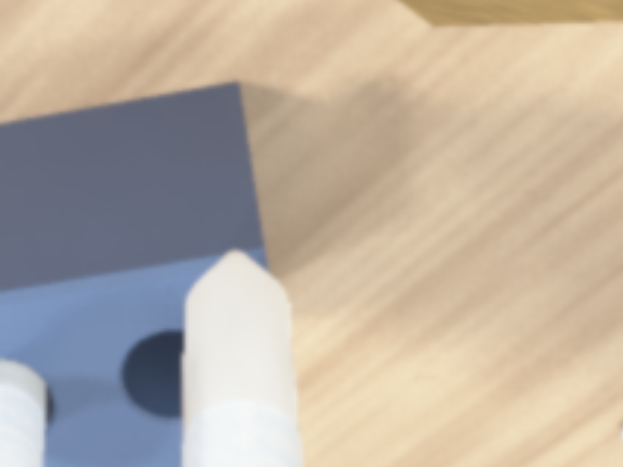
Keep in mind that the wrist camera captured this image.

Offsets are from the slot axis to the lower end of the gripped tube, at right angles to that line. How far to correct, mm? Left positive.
8.0 mm

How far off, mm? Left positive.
-8.0 mm

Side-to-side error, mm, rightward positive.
8.0 mm

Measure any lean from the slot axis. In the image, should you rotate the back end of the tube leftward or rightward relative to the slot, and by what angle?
Rightward, 2°

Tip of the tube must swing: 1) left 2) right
1

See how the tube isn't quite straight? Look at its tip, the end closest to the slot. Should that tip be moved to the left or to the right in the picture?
Left

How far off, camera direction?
16.0 mm too close to the camera.

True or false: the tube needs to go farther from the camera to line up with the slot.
True
